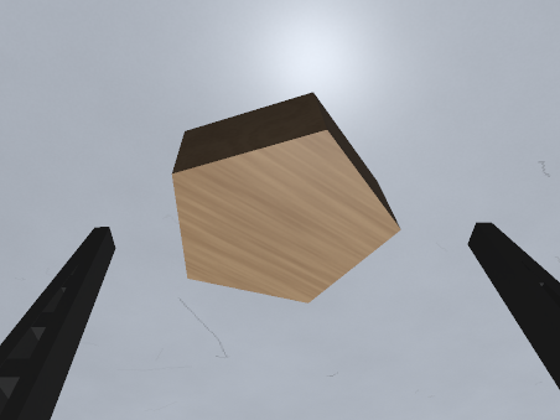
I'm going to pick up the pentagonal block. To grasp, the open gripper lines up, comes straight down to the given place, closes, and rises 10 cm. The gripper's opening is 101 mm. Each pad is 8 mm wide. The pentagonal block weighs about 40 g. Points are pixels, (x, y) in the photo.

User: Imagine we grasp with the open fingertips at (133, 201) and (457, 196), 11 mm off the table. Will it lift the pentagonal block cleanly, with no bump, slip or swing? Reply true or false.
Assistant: true
